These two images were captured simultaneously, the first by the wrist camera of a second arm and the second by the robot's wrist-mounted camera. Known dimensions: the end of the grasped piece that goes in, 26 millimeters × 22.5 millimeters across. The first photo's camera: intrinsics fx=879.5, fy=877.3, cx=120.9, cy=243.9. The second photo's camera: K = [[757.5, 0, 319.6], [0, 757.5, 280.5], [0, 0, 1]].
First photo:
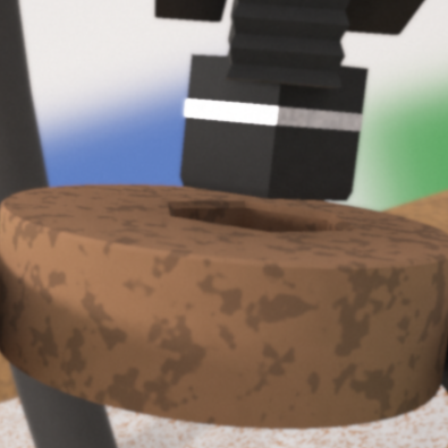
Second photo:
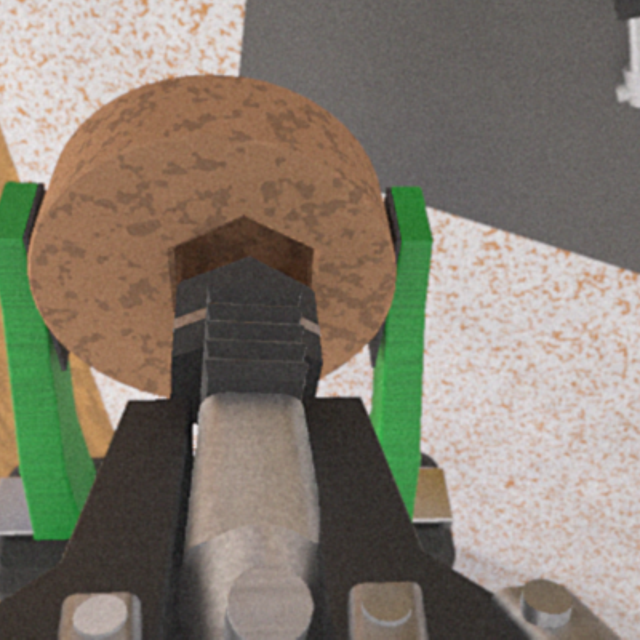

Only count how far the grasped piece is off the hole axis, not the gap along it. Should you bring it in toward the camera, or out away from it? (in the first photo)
Out away from it
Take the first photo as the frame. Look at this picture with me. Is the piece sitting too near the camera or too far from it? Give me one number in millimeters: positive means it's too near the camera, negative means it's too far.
+3.3 mm
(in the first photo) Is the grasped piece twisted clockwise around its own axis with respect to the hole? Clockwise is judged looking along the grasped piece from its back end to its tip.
yes
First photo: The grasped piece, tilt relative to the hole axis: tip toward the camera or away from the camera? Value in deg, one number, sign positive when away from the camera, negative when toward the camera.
-2
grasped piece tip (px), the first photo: (261, 189)
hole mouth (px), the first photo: (256, 214)
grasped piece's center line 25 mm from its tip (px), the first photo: (282, 4)
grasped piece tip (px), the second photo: (243, 312)
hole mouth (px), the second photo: (244, 281)
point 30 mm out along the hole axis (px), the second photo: (244, 424)
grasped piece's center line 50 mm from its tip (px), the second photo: (247, 597)
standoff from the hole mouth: 4.1 mm
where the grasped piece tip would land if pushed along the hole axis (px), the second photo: (243, 295)
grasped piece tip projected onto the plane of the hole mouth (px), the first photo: (258, 218)
